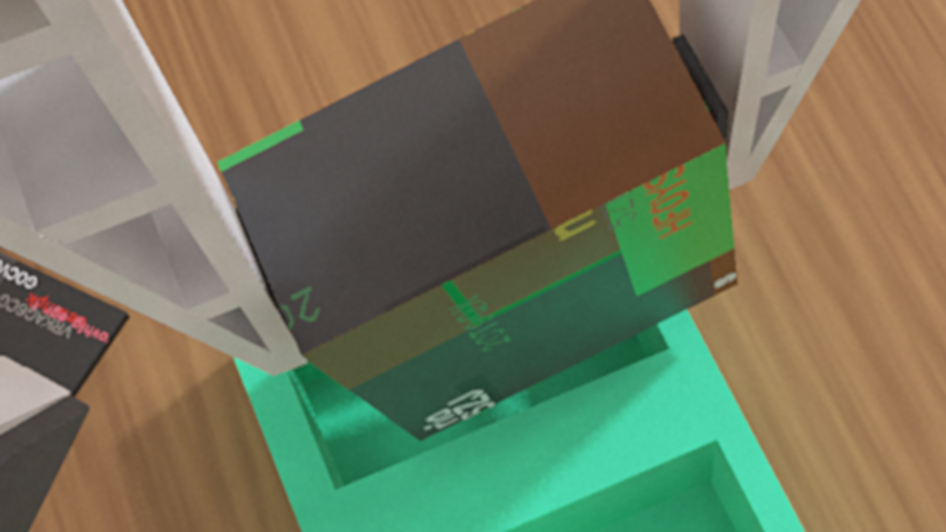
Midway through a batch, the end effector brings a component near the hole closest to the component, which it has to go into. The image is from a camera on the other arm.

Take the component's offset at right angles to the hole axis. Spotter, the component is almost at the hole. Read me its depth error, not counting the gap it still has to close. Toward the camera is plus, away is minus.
-3.2 mm
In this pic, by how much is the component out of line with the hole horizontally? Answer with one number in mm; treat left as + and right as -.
-13.2 mm
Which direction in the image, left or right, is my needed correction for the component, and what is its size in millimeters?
Left, 13.2 mm
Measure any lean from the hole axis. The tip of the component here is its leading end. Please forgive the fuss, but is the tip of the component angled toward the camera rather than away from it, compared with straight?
No
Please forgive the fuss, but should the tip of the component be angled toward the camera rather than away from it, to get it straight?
Yes
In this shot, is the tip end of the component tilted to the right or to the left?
It's tilted to the right.
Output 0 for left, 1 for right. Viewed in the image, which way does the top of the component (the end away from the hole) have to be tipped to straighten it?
1
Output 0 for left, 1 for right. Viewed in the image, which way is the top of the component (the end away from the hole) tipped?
0
